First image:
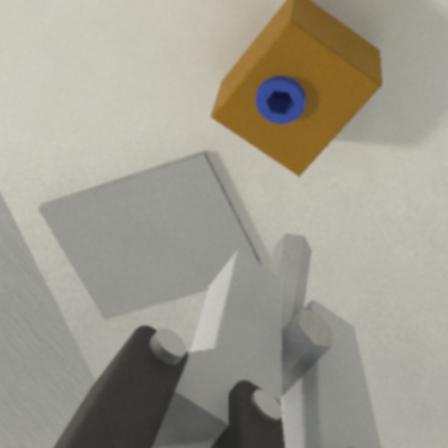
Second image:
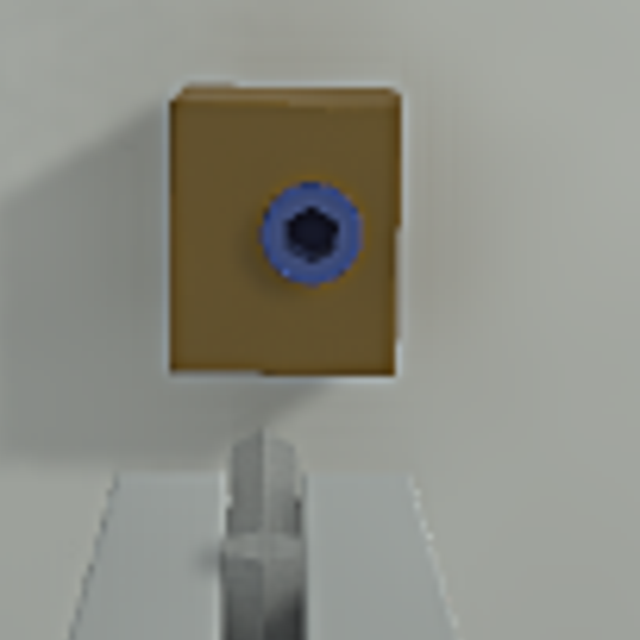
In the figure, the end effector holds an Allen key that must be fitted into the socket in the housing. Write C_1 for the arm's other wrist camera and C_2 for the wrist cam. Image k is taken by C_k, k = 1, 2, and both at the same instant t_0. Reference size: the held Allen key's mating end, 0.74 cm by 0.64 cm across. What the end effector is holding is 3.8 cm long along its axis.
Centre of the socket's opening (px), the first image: (280, 102)
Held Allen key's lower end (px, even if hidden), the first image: (293, 246)
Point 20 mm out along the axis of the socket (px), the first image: (274, 138)
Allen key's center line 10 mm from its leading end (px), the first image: (288, 277)
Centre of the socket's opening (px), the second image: (311, 235)
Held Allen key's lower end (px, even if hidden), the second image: (263, 462)
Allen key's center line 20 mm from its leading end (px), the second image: (263, 528)
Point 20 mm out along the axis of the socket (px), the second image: (307, 262)
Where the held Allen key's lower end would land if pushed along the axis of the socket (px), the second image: (290, 308)
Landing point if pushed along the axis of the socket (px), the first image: (310, 82)

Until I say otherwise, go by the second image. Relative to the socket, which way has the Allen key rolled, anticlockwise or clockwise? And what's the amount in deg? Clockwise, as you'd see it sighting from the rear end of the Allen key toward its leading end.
1 degree anticlockwise

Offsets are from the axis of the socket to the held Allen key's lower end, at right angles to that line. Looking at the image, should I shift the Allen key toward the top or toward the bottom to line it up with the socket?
Shift it toward the top of the image.

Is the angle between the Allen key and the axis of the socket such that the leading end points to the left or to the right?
Left

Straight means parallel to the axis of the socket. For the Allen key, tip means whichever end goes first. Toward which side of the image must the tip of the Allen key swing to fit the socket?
Right

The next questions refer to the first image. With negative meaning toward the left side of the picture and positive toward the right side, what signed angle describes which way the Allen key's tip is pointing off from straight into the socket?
+3°
